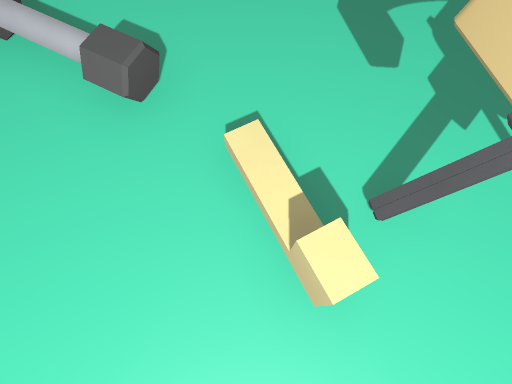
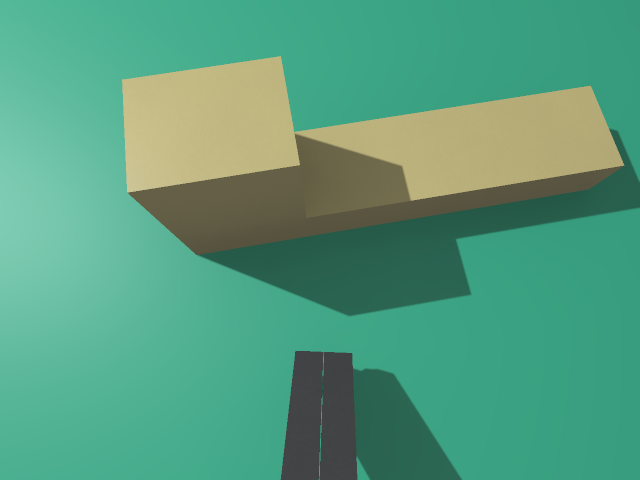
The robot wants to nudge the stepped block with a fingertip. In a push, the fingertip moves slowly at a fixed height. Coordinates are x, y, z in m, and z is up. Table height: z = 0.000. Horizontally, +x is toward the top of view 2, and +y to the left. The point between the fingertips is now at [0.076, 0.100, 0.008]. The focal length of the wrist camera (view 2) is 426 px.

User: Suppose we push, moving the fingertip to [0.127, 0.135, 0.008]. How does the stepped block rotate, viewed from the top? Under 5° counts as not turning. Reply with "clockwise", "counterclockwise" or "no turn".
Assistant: clockwise

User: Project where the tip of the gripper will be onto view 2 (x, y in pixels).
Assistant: [210, 192]

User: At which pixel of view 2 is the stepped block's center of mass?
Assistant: [342, 167]
